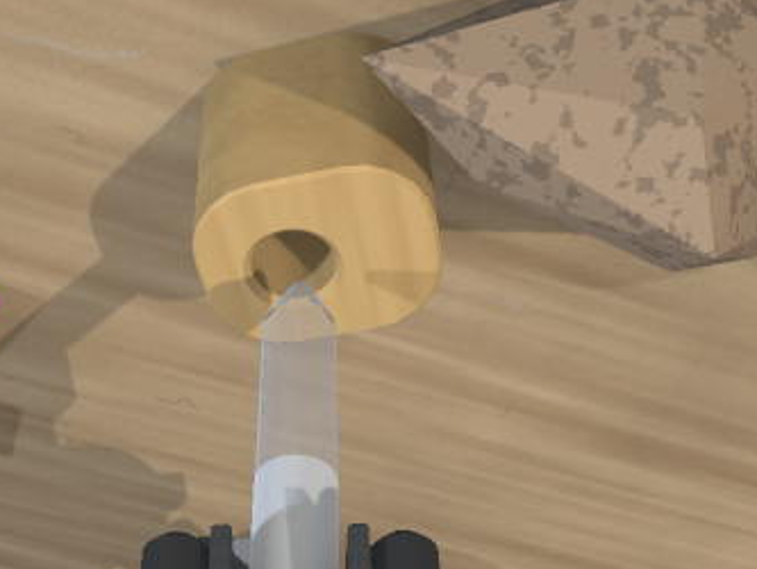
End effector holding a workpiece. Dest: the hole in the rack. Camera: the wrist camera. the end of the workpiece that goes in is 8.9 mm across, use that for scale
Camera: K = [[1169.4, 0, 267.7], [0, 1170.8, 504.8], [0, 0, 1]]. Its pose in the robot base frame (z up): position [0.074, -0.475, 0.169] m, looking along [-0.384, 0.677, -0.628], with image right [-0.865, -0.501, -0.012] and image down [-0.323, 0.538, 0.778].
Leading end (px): [300, 287]
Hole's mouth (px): [293, 269]
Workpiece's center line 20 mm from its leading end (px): [297, 398]
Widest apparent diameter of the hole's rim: 86 px
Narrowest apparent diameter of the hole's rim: 67 px
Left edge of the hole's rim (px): [250, 270]
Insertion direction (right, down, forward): [0.01, -0.78, 0.63]
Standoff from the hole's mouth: 6 mm
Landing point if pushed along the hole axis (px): [299, 258]
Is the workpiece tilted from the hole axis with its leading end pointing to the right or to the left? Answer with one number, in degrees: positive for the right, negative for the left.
+1
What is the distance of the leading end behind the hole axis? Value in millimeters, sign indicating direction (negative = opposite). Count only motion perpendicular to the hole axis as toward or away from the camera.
-2
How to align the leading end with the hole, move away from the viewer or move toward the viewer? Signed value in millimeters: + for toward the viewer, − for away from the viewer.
-2
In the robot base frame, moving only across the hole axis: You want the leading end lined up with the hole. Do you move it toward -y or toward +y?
+y
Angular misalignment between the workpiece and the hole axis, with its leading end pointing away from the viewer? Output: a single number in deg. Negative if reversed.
+2
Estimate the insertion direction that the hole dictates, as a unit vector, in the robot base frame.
[0.00, 0.00, -1.00]
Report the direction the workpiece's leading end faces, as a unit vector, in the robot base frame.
[-0.04, 0.02, -1.00]
